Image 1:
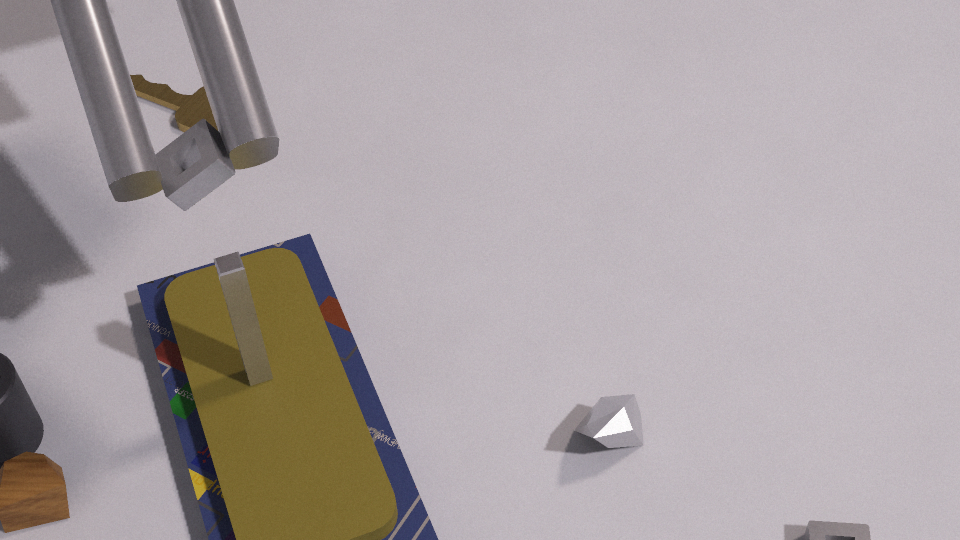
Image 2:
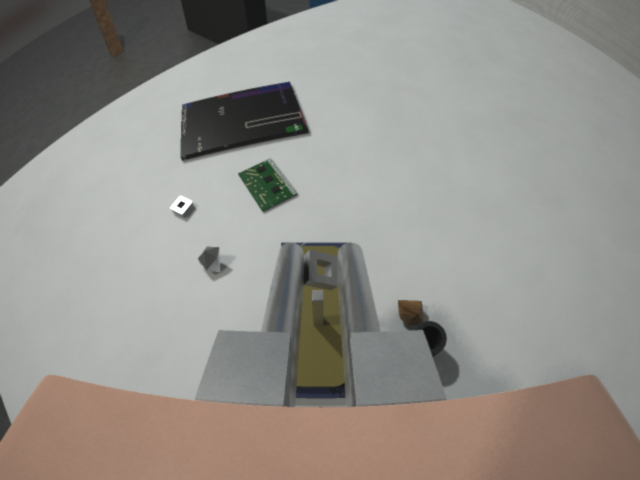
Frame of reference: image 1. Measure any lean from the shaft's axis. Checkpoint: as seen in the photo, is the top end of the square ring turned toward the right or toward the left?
left
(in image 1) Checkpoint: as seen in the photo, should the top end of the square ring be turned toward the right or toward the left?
right
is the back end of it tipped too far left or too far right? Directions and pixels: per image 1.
left
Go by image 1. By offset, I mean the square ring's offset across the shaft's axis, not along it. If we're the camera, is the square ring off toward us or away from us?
away from us
